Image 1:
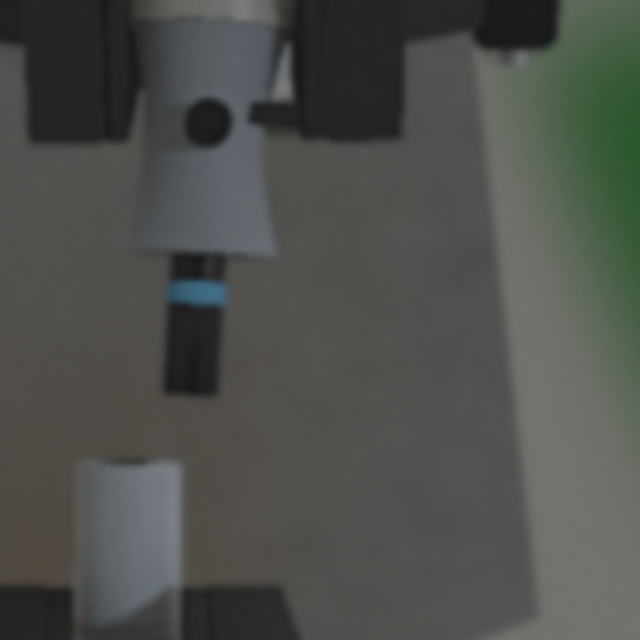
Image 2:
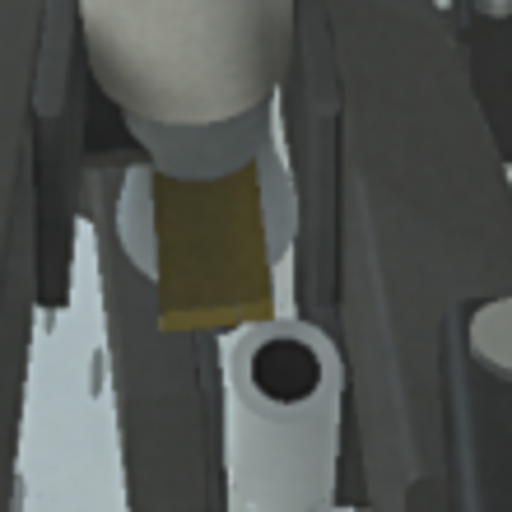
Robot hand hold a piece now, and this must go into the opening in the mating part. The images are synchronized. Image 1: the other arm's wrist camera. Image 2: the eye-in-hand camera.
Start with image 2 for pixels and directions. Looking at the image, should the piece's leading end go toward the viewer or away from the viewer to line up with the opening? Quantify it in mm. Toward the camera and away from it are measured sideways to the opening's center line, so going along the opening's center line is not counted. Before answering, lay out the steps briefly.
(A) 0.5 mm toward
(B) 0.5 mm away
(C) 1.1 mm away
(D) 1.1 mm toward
Image 2: tip at [217, 308], opening at [285, 369]
Image 1: tip at [190, 395], opening at [127, 463]
Let g be the gap along the axis, d the offset away from image 2's camera, and s the offset to the right in image 2
s ≈ -4.6 mm
In image 2 it looks 3.3 mm out along the axis: 0.52 g + 0.85 d + 0.03 s = 3.3
In image 1 it looks 4.7 mm out along the axis: 1.0 g - 0.05 d + 0.01 s = 4.7
Solving: g = 4.8 mm, d = 1.1 mm
=> D
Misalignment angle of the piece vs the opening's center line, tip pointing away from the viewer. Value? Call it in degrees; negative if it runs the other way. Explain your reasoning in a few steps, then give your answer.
If it were straight, the piece would be seen about 33° from end-on
It's seen about 34° from end-on
Its back end leans 34 - 33 = 1° away from the viewer, so its tip points toward the viewer
=> -1
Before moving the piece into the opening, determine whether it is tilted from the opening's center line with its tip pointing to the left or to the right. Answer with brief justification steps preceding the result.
Tip at [217, 308]
20 mm back along its center line: [197, 105]
If it were straight, that would be at [218, 110]
The difference has a component of 20.7 px to the left
At about 16.83 px/mm, that's 20.7 / 16.83 = 1.2 mm
Its back end leans asin(1.2 / 20) = 3° that way, so its tip points to the right
=> right
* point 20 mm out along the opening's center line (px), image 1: [127, 184]
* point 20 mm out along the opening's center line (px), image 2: [293, 180]
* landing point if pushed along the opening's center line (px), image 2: [216, 351]
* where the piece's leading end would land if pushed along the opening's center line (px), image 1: [190, 464]
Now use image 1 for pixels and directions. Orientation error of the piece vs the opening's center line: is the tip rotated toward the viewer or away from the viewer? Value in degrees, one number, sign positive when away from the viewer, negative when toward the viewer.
1
